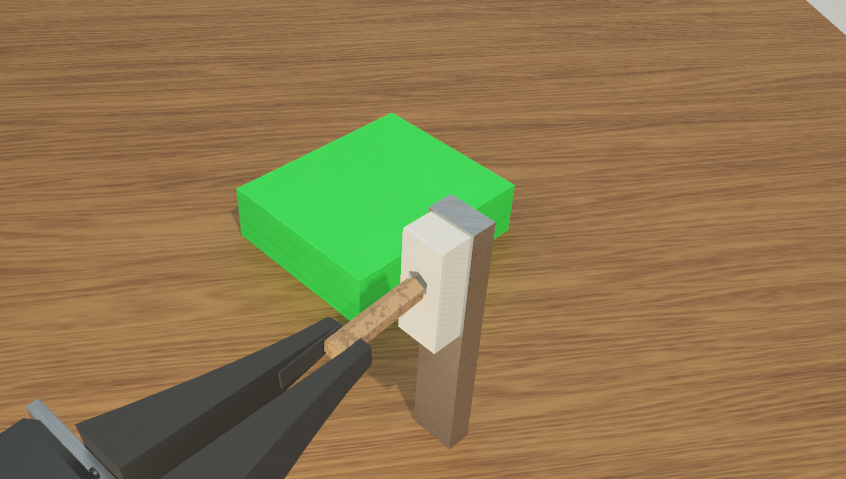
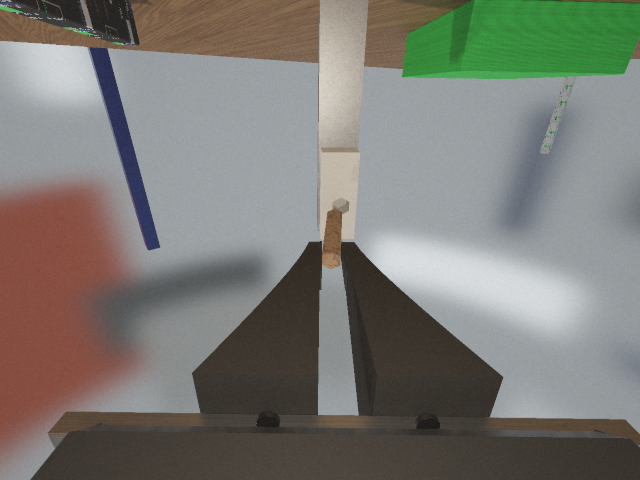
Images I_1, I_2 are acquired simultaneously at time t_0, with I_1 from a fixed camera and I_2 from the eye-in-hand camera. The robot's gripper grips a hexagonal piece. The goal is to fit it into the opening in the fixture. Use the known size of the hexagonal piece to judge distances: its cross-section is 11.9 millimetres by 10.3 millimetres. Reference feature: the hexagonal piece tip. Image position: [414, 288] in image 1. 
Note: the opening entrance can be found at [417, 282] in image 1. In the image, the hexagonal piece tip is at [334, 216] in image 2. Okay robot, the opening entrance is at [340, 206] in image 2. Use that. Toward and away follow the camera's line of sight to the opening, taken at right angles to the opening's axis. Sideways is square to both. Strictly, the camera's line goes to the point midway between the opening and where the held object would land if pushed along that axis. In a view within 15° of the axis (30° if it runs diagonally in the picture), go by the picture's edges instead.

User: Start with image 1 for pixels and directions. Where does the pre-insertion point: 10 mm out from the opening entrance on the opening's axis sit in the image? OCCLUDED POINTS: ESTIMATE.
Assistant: [402, 292]

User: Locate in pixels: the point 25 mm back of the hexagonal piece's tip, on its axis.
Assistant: [379, 315]

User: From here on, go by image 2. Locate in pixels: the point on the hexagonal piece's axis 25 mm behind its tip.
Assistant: [333, 233]

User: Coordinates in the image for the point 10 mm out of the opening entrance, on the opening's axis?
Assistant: [342, 211]

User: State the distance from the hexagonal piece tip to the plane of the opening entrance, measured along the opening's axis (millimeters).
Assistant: 7.1

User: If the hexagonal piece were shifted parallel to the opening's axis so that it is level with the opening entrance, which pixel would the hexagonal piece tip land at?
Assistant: [333, 212]

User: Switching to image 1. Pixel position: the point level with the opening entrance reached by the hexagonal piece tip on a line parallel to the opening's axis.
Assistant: [425, 281]

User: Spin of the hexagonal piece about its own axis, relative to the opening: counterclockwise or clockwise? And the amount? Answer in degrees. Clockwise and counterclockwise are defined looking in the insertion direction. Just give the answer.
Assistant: 0°

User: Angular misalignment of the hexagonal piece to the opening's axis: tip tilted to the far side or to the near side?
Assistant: far side

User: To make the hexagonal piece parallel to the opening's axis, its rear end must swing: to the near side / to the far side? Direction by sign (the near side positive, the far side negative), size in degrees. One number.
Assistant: -7

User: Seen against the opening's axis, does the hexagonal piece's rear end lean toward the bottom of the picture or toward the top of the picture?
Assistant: down

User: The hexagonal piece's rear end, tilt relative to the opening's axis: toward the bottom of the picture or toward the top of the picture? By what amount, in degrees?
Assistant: 4° down

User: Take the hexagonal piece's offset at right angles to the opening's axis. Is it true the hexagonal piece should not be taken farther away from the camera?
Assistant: No
